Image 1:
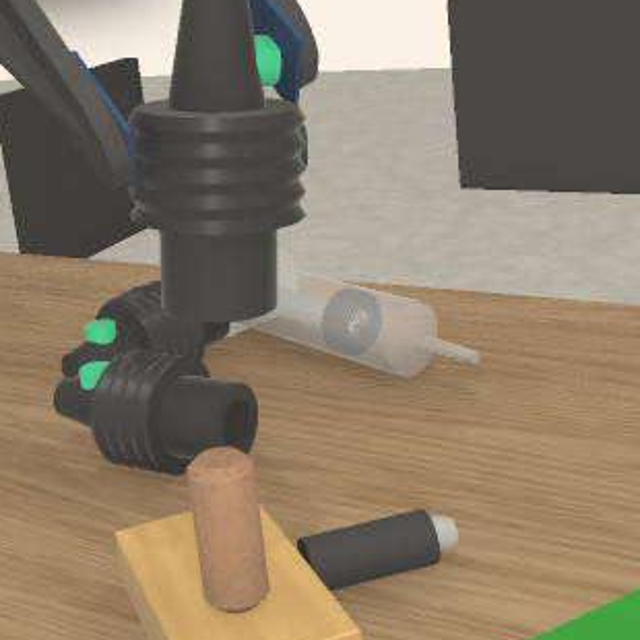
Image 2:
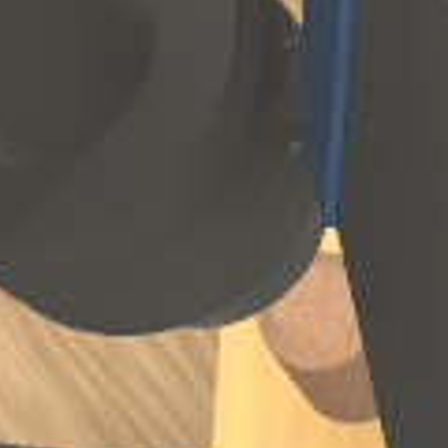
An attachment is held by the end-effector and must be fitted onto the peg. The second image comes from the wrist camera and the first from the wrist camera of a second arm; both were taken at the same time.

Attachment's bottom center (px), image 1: (219, 304)
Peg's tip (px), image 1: (218, 457)
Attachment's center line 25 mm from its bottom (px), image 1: (217, 169)
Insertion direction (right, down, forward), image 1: [0.12, 0.96, 0.25]
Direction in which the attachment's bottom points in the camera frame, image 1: [0.01, 0.98, 0.21]
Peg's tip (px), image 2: (314, 304)
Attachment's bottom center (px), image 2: (213, 212)
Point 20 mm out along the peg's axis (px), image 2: (277, 244)
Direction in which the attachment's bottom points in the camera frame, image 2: [0.39, 0.51, 0.77]
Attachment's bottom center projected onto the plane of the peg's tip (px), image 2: (275, 305)
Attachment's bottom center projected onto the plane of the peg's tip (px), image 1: (238, 452)
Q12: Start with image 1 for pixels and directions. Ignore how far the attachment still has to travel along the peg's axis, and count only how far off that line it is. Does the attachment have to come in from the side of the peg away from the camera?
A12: Yes
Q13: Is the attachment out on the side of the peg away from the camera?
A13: Yes
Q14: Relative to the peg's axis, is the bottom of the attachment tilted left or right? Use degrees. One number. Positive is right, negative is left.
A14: -6
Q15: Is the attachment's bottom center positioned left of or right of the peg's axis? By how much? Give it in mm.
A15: Right, 3.8 mm
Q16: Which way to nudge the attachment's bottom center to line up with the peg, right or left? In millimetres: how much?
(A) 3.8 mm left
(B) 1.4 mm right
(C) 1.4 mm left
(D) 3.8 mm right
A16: A
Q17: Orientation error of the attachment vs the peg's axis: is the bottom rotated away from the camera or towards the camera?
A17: Towards
